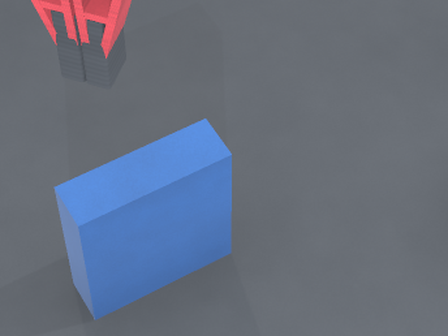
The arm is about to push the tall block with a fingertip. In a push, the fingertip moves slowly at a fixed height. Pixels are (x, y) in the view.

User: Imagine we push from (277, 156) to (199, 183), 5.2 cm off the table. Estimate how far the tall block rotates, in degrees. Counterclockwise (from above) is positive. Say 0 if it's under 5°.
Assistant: 0

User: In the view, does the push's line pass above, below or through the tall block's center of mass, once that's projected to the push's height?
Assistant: Through it

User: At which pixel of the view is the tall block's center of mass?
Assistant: (148, 222)

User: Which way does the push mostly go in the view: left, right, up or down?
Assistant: left
